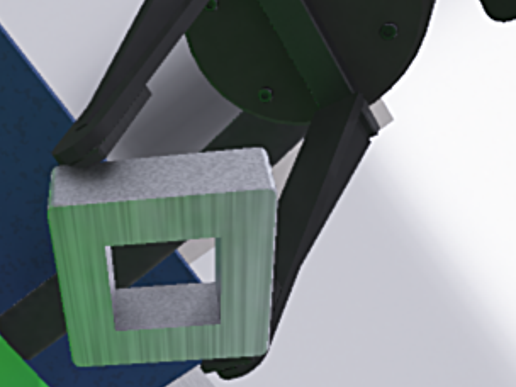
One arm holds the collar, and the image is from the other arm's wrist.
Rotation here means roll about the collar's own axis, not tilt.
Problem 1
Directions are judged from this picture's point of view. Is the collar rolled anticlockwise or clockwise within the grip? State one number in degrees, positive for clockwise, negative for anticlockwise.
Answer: 31

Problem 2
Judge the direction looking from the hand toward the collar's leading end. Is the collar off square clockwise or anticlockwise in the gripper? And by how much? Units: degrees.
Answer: 31 degrees anticlockwise

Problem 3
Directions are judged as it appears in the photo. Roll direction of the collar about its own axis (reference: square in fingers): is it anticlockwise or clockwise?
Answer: clockwise

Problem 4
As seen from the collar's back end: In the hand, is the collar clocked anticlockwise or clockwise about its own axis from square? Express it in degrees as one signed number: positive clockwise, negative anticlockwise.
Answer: -31
